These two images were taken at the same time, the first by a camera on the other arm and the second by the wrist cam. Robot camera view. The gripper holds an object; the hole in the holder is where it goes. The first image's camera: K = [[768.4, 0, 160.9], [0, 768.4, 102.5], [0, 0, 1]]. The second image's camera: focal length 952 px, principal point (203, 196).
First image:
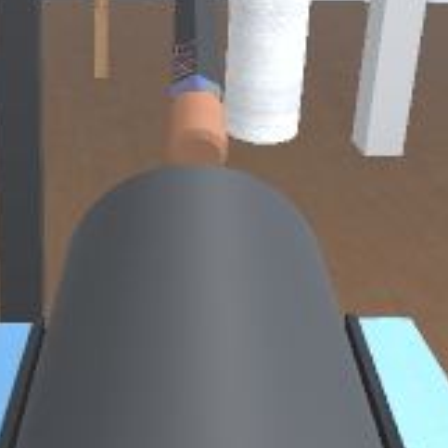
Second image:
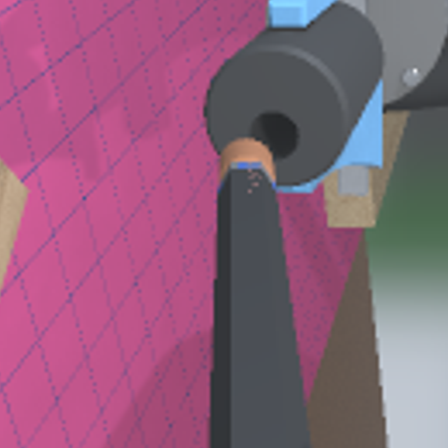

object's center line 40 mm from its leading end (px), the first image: (195, 26)
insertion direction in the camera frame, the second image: [0.30, -0.36, 0.88]
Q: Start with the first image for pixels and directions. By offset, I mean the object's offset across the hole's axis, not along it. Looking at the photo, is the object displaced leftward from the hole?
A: No
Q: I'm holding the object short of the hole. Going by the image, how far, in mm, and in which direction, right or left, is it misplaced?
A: 4.6 mm, right
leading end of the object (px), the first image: (196, 156)
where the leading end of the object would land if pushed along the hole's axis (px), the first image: (201, 260)
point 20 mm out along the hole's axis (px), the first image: (166, 200)
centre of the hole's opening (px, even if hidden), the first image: (163, 277)
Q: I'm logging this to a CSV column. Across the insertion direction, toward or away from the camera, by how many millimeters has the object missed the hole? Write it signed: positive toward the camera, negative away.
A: 2.4
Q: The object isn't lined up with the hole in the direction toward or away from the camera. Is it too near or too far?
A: Too near
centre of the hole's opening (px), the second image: (273, 136)
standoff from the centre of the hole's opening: 30.4 mm
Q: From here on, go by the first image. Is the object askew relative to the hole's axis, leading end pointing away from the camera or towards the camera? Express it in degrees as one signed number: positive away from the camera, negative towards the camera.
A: 15.9
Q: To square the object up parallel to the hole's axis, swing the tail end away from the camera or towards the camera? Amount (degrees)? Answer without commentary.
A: away, 15.9°
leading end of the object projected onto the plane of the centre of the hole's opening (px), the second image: (283, 115)
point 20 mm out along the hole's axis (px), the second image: (249, 167)
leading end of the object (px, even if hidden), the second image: (245, 162)
